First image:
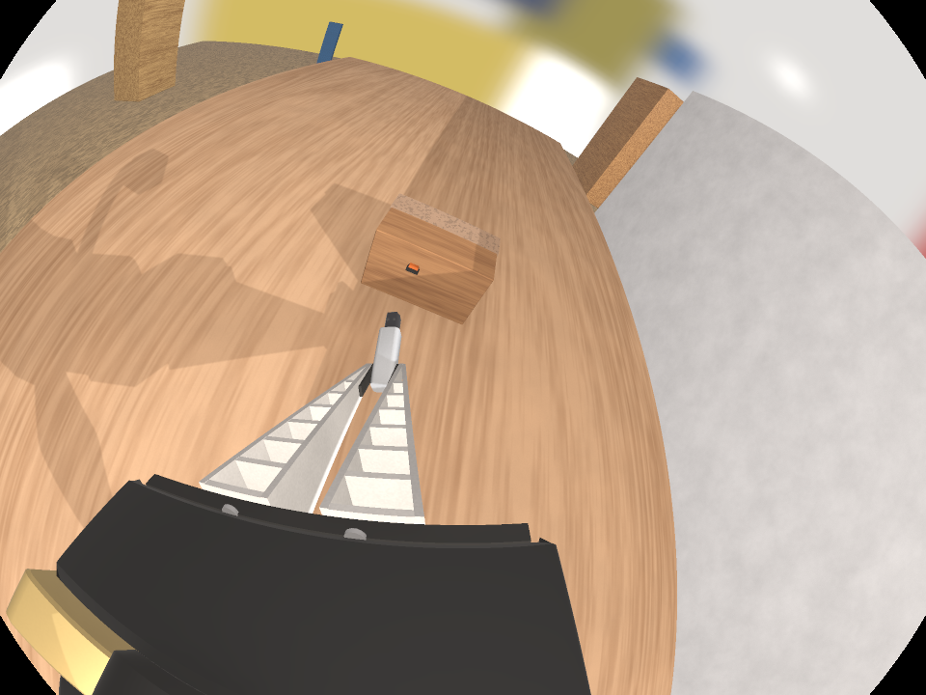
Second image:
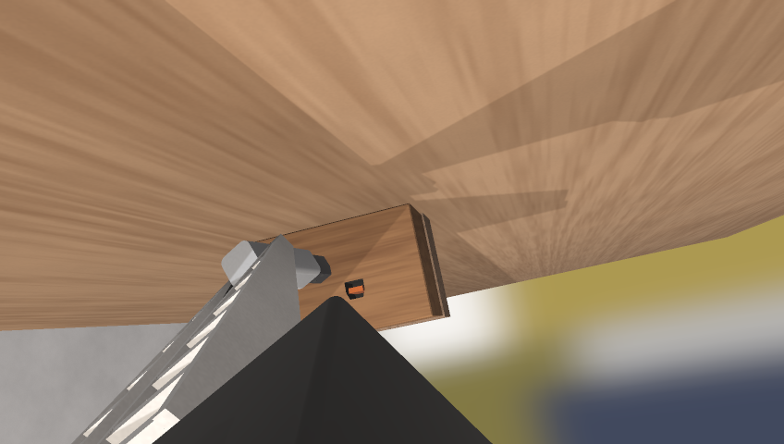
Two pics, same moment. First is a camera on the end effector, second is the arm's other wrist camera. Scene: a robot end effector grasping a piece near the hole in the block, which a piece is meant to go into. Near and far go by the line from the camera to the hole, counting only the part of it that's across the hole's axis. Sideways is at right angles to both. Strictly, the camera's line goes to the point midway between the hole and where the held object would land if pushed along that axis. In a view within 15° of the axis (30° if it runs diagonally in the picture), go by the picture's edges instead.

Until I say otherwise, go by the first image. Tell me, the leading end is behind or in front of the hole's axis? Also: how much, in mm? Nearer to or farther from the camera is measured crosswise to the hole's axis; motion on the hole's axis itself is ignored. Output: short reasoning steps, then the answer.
The first image: leading end at (393, 315), hole at (413, 268)
The second image: leading end at (321, 271), hole at (355, 289)
Let g be the gap along the axis, d the offset away from the first image's camera, and s the offset to the right in the first image
s ≈ 0.0 mm
In the first image it looks 29.3 mm out along the axis: 0.65 g + 0.76 d = 29.3
In the second image it looks -4.9 mm across the axis (down is positive): -0.94 d + 0.34 s = -4.9
Solving: g = 39.0 mm, d = 5.2 mm
So: behind, 5.2 mm

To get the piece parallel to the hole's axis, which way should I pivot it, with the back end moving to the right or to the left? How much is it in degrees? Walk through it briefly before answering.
Leading end at (393, 315)
30 mm back along its center line: (386, 359)
If it were straight, that would be at (377, 356)
The difference has a component of 9.3 px to the right
At about 1.9 px/mm, that's 9.3 / 1.9 = 4.9 mm
Its back end leans asin(4.9 / 30) = 9° that way, so its leading end points to the left
So: left, 9°

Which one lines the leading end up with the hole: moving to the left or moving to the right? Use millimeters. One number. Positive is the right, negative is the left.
0.0

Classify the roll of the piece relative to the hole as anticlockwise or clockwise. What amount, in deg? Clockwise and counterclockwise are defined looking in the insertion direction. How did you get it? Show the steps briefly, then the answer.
Across its leading end, its midline runs from (386, 315) to (400, 315)
Matched to the hole, that would run from (386, 314) to (400, 317)
So it's rolled about 24° anticlockwise
So: anticlockwise, 24°

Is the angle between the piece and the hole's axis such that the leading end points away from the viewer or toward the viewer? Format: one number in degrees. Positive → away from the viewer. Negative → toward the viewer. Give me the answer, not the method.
-1

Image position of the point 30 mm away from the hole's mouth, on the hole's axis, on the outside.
(400, 299)

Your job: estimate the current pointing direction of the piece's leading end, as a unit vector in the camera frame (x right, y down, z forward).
[0.00, -0.82, 0.57]

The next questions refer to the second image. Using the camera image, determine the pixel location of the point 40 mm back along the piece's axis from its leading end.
(254, 264)

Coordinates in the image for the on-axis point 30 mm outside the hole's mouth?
(332, 286)

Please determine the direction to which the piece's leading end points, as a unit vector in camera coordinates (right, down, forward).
[0.38, 0.12, 0.92]

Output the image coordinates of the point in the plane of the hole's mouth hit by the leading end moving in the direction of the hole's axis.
(352, 277)

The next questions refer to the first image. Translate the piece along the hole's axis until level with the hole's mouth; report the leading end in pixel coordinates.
(410, 274)

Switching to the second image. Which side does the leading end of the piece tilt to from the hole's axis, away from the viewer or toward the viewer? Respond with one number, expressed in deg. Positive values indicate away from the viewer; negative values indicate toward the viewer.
-9

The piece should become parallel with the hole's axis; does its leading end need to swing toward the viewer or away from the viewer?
away
